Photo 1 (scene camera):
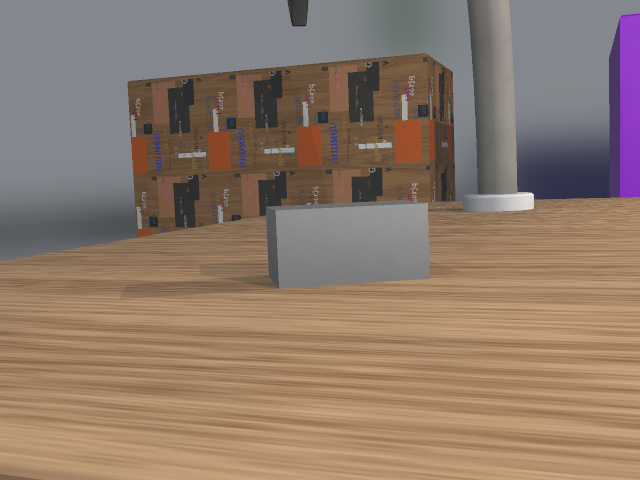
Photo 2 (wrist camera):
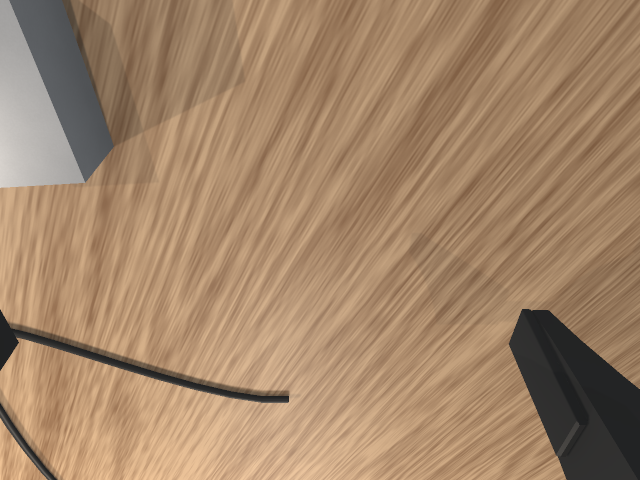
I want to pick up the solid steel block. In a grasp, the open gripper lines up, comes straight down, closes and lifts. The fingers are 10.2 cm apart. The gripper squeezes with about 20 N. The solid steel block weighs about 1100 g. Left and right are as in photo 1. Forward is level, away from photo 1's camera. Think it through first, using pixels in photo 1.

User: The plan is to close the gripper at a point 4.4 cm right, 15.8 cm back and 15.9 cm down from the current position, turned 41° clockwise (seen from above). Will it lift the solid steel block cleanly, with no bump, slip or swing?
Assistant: Open fingertips: (346, 278) and (445, 252)
Their height above the table: 1.1 cm
Way in: clear.
The fingers overlap it by 2.9 cm from their tips.
They meet a corner or a slope.
That's too steep for friction to hold.
Answer: No.
